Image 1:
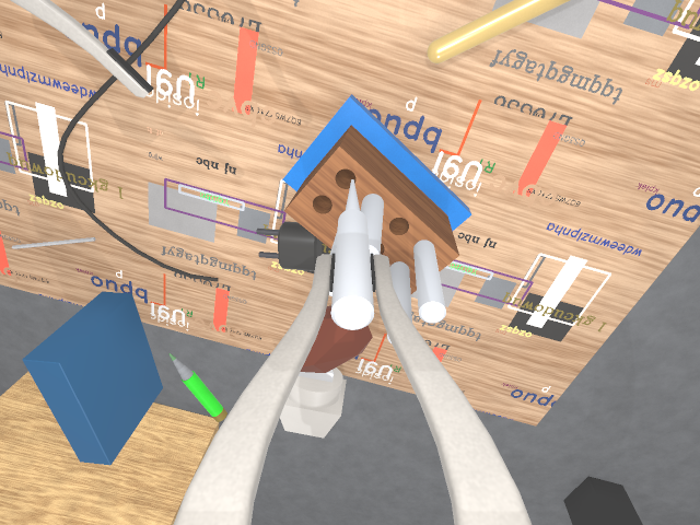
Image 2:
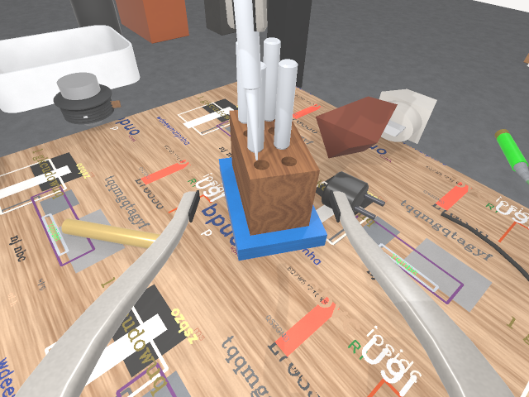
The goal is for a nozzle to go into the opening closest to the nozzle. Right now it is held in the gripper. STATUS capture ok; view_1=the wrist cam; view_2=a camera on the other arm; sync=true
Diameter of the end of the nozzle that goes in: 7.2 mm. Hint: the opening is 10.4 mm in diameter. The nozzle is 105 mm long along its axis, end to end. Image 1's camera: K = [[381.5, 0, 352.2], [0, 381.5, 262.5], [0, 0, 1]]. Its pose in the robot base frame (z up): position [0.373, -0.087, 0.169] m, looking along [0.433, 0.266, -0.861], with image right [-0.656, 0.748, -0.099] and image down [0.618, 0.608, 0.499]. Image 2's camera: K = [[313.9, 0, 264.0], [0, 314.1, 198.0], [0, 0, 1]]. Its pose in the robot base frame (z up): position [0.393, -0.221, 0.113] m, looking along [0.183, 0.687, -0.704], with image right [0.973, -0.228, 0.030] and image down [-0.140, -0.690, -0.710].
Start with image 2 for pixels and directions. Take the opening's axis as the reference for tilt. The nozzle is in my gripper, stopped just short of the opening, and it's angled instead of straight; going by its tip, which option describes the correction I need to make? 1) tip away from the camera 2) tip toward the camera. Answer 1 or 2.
1

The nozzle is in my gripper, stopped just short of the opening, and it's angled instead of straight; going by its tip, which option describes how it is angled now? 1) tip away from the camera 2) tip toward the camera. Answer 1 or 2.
2

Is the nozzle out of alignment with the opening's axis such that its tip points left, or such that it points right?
Right

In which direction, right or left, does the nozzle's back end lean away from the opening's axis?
Left

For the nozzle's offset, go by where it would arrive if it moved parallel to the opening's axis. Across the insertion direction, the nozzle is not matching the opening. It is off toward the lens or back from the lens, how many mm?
Back from the lens, 2.1 mm.

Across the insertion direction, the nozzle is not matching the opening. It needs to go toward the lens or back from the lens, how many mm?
Toward the lens, 2.1 mm.

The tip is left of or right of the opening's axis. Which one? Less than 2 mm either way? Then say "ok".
Left

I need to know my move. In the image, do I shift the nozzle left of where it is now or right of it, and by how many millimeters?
Right of it, 3.2 mm
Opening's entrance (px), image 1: (345, 179)
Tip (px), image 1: (352, 180)
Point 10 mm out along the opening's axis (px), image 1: (343, 185)
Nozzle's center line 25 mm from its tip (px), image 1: (352, 199)
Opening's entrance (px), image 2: (261, 164)
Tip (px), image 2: (256, 159)
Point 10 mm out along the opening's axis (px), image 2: (261, 152)
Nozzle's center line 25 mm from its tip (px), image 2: (254, 124)
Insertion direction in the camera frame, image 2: [-0.03, 0.71, 0.70]
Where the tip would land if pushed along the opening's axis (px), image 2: (256, 162)
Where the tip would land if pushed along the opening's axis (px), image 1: (353, 179)
